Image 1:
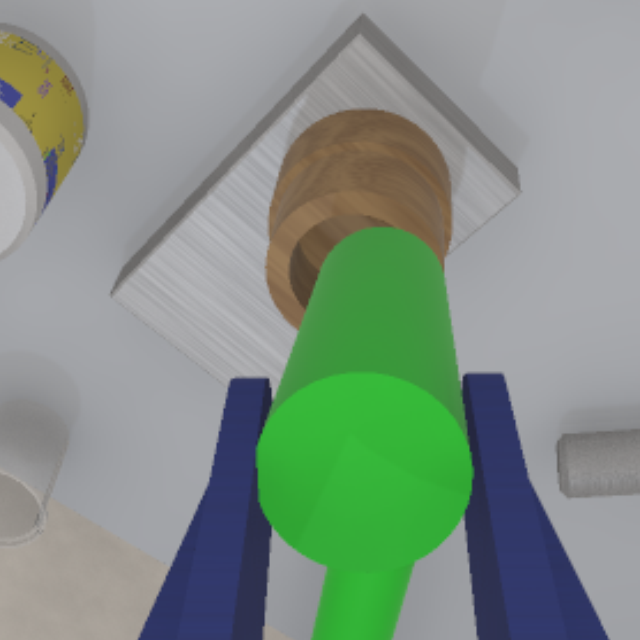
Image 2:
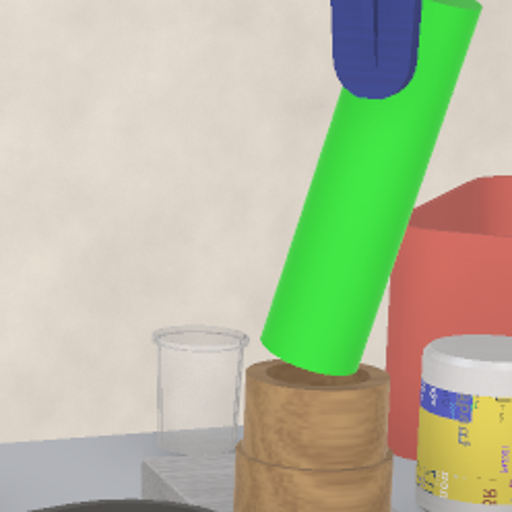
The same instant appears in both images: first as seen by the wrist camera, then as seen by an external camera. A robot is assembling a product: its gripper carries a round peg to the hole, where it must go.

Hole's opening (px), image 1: [353, 274]
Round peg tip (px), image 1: [381, 291]
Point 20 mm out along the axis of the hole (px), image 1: [348, 322]
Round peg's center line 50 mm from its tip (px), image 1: [374, 357]
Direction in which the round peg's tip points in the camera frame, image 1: [0.11, -0.36, 0.92]
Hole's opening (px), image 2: [317, 373]
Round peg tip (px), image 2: [309, 352]
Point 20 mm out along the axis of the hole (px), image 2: [321, 301]
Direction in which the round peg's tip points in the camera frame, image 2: [-0.28, 0.90, 0.34]
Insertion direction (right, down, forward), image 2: [-0.03, 0.98, 0.21]
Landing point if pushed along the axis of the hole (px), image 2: [308, 378]
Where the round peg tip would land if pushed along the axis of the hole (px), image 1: [382, 274]
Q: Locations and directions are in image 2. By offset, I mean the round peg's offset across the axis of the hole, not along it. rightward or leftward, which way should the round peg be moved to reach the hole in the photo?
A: rightward
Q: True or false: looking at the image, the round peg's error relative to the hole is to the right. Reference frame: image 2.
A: False
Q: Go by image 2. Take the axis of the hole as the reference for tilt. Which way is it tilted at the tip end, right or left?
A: left
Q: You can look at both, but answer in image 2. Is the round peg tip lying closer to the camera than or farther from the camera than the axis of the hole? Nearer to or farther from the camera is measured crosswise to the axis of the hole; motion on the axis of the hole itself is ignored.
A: Closer
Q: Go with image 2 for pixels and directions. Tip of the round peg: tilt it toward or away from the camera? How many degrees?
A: Toward, 8°
